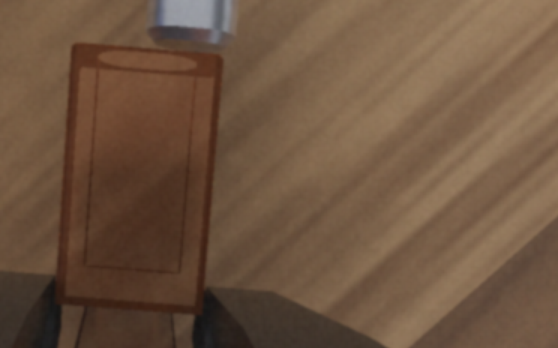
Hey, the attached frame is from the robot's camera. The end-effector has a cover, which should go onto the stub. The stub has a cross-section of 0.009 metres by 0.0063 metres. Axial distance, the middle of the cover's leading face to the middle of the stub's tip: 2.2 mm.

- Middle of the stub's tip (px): (189, 46)
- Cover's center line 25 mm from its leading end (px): (128, 316)
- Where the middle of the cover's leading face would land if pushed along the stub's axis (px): (149, 37)
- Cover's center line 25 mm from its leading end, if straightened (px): (128, 316)
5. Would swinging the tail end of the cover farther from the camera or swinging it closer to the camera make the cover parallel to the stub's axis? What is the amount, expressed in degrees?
0°
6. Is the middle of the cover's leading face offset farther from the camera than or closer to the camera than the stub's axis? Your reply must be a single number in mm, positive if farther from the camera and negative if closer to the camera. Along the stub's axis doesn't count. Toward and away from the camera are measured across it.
-1.9
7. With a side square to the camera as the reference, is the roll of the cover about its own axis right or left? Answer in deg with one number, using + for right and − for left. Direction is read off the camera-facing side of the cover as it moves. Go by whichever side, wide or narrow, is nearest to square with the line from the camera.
-1
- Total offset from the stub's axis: 4.4 mm
